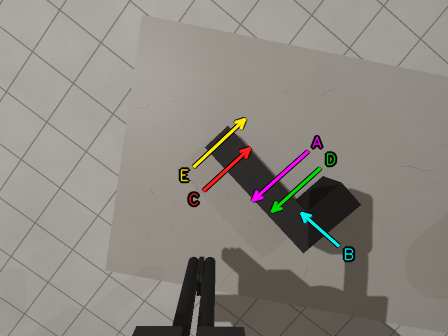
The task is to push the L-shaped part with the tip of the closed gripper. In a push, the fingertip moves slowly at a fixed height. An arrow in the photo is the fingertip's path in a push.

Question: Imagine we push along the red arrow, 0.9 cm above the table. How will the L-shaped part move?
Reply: It slides, and turns clockwise by about 25° (seen from above).
